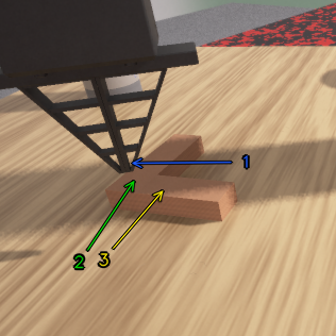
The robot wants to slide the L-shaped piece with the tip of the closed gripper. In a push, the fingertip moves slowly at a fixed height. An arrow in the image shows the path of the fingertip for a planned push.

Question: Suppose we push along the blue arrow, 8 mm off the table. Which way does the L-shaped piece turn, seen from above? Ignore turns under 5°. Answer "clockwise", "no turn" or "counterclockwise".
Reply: counterclockwise
